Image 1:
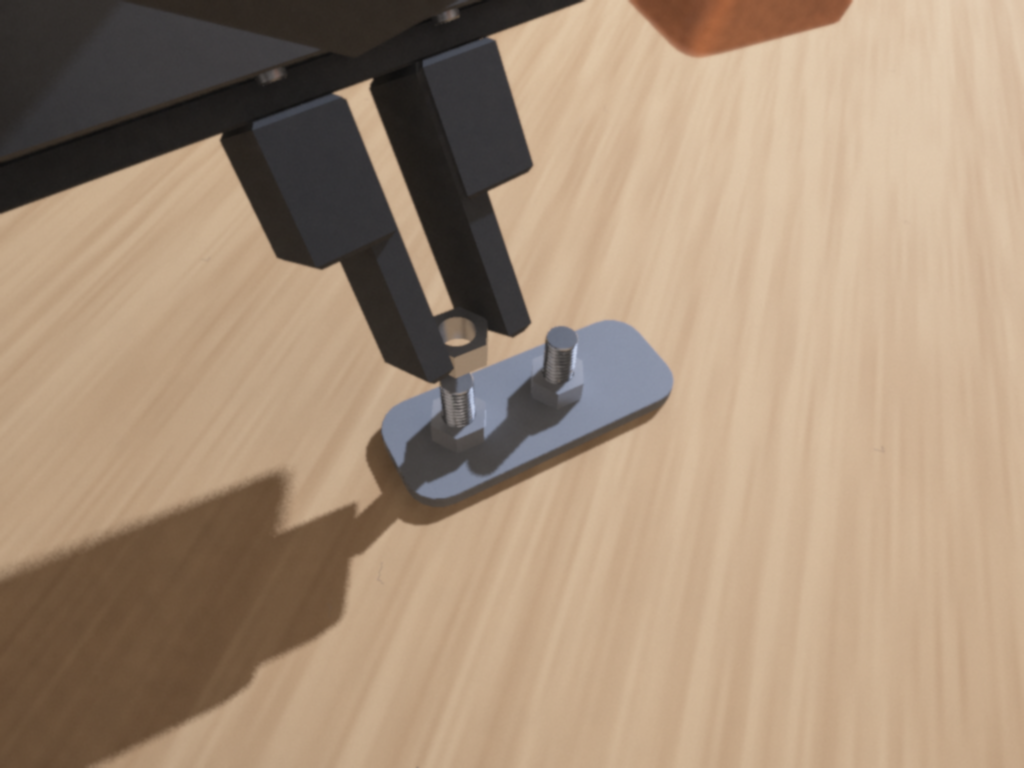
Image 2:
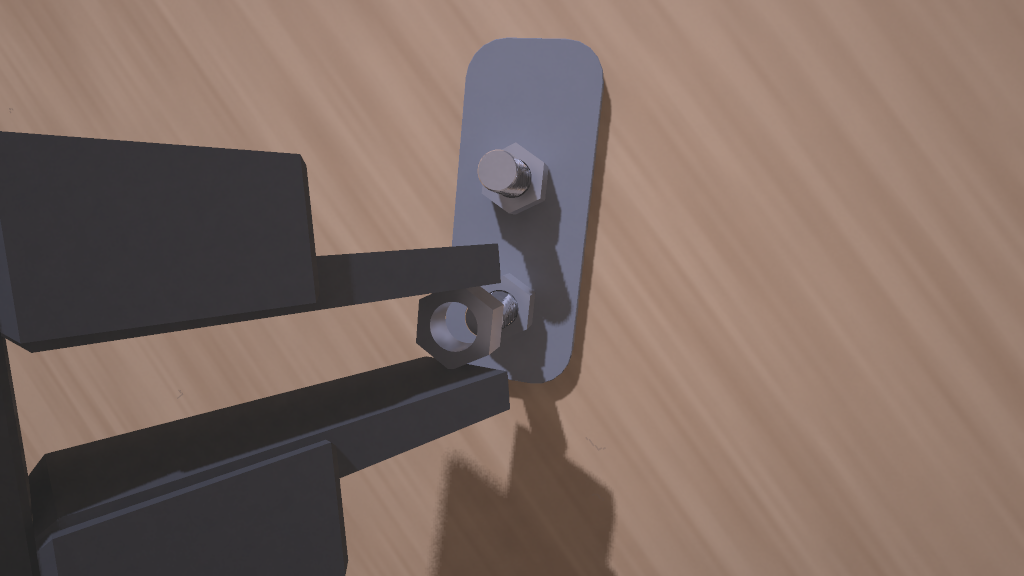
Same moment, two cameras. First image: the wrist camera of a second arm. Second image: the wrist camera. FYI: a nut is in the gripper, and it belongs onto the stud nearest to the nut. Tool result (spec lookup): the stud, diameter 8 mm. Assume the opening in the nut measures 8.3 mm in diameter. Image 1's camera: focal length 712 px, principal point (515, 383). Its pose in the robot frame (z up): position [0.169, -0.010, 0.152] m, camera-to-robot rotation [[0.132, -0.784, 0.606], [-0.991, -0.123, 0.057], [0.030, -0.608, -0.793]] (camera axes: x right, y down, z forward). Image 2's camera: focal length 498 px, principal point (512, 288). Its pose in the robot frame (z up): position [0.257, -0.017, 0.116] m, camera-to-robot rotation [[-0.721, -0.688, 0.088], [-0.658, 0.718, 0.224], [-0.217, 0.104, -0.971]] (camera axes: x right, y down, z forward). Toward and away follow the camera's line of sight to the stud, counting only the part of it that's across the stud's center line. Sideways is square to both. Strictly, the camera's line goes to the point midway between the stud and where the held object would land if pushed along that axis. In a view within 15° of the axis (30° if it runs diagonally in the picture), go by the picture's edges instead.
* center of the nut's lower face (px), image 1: (458, 352)
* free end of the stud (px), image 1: (456, 380)
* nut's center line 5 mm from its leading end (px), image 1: (457, 337)
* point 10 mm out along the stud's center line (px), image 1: (454, 352)
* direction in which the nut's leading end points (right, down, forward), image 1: [-0.01, 0.63, 0.78]
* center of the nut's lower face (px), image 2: (467, 319)
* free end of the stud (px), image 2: (483, 318)
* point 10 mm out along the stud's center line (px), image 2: (467, 327)
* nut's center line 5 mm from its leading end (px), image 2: (457, 324)
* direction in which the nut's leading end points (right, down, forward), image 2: [0.25, -0.11, 0.96]
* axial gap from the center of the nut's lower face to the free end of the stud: 8.5 mm
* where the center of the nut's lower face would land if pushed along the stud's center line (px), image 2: (480, 312)
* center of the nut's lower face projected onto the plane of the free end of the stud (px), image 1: (459, 376)
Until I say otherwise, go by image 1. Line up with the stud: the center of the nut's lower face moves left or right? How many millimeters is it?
0.7 mm left
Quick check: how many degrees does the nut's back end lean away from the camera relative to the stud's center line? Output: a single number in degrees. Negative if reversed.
1.5
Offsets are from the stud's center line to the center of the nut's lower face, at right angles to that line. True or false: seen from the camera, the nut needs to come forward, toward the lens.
True
